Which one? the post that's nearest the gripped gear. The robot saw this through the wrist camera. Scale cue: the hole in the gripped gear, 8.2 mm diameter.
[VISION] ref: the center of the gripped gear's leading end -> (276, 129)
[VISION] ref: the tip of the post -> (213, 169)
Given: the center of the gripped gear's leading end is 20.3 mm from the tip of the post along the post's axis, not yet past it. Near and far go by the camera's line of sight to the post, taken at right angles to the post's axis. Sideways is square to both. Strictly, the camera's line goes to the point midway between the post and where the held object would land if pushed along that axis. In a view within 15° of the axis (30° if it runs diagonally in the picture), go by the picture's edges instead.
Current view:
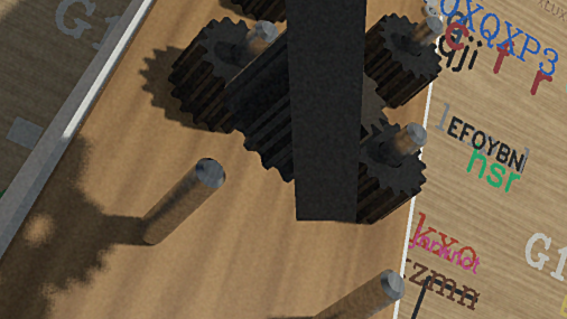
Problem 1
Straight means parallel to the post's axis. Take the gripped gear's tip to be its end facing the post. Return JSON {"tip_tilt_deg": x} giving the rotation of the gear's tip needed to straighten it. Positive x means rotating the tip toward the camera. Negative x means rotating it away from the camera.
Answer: {"tip_tilt_deg": -14}

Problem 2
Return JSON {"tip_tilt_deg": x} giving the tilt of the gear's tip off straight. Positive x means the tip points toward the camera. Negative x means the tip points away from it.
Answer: {"tip_tilt_deg": 14}
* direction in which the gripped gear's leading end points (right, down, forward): [-0.69, 0.59, 0.42]
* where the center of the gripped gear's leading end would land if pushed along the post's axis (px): (222, 180)
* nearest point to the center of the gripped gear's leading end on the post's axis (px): (266, 118)
